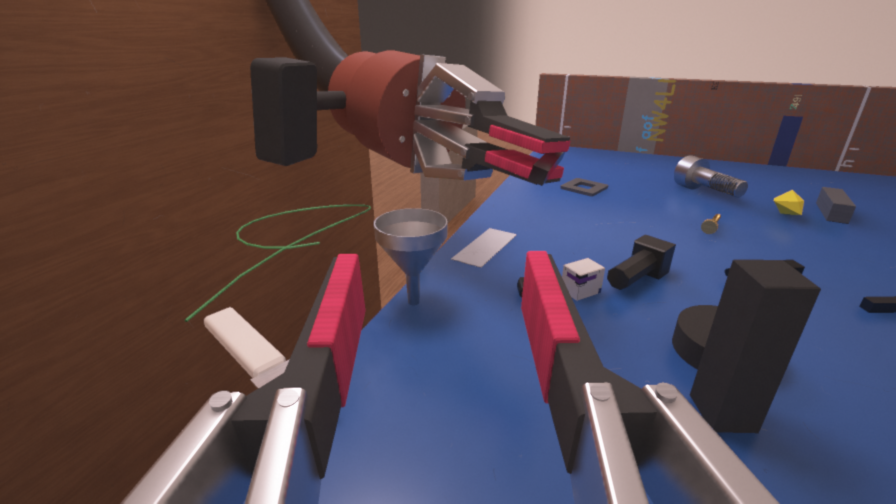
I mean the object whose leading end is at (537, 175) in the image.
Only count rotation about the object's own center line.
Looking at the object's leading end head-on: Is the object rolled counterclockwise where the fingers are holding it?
no
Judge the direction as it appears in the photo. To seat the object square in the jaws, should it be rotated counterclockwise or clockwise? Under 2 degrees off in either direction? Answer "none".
counterclockwise
